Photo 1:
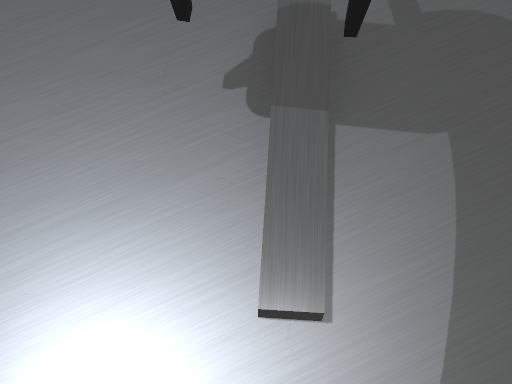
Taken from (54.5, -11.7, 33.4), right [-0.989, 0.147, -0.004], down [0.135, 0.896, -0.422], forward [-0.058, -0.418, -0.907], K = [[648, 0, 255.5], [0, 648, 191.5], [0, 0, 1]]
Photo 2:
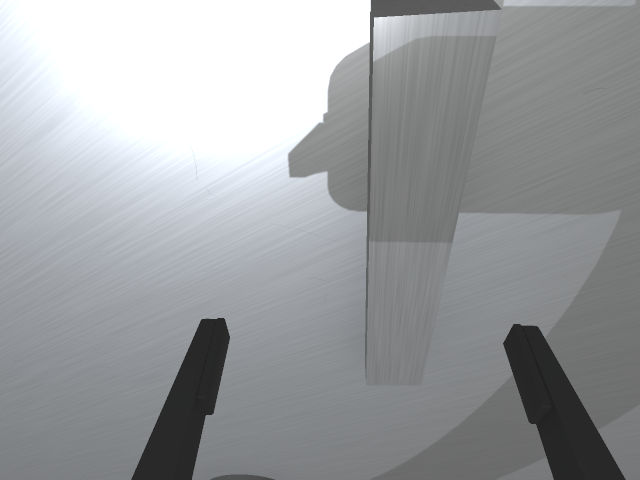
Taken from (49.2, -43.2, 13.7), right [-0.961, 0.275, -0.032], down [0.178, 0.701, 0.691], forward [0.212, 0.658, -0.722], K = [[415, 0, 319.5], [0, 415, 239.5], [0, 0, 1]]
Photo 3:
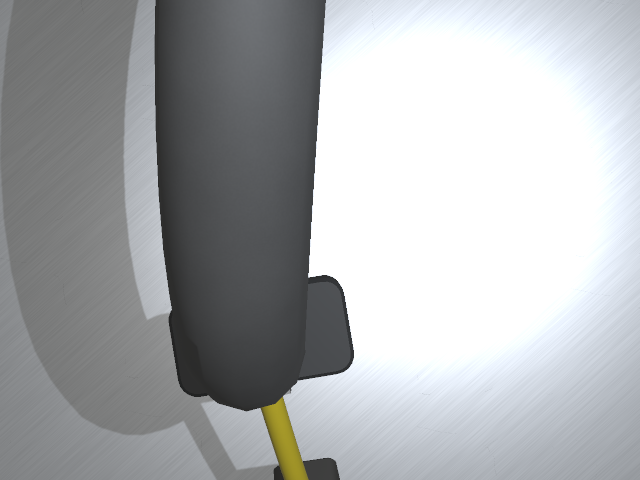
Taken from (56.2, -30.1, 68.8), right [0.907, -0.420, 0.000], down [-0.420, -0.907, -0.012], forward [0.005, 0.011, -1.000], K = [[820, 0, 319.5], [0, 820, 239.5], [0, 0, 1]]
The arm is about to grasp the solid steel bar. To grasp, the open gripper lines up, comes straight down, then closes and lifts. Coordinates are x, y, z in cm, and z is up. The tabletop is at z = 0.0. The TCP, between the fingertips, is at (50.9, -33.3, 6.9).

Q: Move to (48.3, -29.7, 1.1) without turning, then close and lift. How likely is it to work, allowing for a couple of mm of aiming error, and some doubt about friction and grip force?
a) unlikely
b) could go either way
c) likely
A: c

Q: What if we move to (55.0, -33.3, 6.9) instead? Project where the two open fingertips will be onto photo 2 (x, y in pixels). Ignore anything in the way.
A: (103, 345) and (360, 351)

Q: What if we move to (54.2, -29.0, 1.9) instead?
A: (221, 298) and (394, 301)

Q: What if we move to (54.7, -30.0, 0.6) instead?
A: (208, 265) and (377, 268)

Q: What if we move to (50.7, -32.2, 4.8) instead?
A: (257, 294) and (492, 298)

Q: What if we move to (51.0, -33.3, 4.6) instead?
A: (236, 267) and (479, 271)
